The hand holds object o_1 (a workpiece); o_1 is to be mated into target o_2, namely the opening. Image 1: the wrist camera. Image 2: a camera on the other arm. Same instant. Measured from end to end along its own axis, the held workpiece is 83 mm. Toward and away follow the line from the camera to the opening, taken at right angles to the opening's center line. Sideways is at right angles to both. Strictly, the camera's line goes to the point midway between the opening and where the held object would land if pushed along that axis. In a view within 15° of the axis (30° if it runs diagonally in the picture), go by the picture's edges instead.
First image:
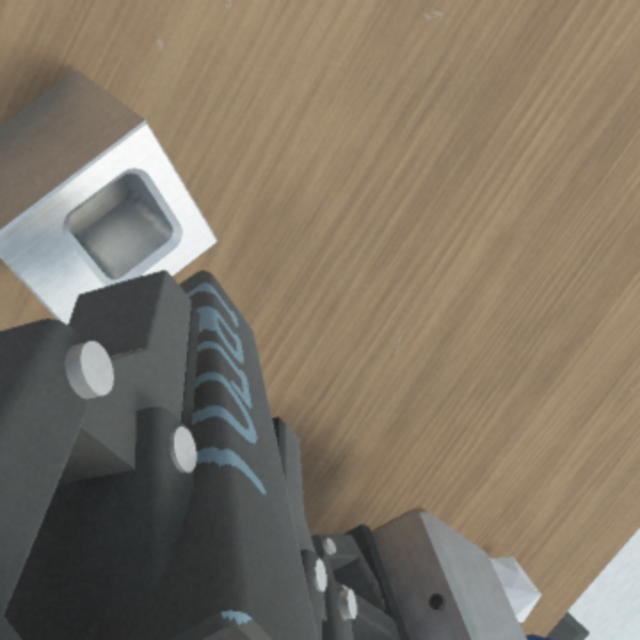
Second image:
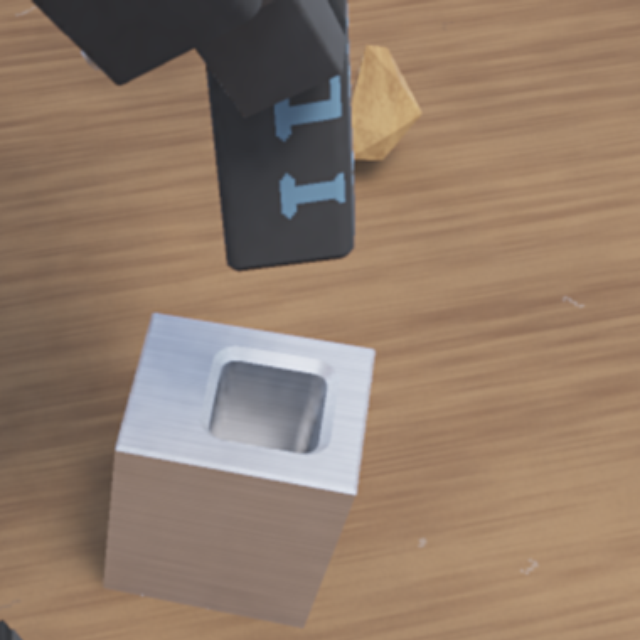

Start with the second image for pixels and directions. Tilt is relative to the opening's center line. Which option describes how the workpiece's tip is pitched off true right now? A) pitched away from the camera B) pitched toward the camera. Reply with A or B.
B

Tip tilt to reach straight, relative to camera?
19° away from the camera.

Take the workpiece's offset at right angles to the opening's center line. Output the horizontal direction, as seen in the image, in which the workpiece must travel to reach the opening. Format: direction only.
right

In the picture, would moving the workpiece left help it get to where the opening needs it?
No

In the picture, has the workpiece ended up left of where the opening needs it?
Yes

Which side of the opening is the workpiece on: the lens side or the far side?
the lens side

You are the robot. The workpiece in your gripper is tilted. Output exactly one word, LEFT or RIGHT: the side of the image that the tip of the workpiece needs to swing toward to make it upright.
LEFT

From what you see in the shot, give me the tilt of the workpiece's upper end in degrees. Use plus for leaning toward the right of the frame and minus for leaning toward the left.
-17°

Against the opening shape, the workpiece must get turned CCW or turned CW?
CW

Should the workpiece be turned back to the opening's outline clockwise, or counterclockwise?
clockwise

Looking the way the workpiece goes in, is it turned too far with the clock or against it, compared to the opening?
Against it
